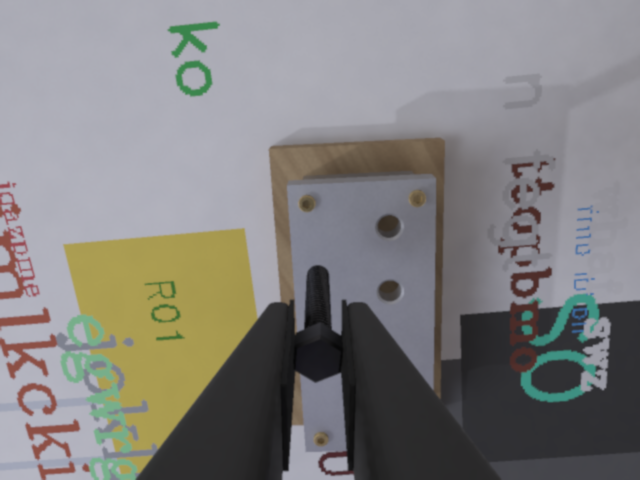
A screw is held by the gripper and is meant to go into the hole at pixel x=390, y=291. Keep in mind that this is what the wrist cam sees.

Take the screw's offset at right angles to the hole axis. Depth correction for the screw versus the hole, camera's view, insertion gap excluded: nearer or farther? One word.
farther

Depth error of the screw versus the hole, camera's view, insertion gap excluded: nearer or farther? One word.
nearer

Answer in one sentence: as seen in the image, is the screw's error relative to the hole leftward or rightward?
Its error is leftward.

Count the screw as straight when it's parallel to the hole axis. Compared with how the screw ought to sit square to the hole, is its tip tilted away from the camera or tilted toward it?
Toward it

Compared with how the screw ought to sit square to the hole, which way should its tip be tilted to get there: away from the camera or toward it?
Away from the camera
